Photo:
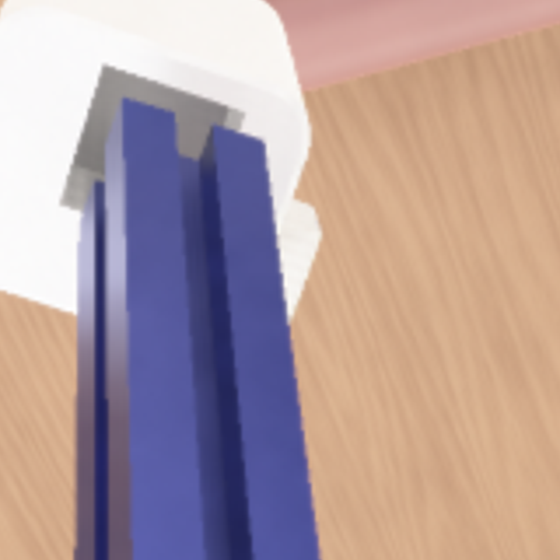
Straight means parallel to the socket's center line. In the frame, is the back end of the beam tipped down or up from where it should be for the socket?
down
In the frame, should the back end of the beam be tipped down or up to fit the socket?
up
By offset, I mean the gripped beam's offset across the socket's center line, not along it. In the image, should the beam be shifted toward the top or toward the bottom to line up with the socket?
Toward the top
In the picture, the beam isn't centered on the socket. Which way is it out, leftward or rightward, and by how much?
Rightward, 1.9 mm
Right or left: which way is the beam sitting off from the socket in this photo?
right
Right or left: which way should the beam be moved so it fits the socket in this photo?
left
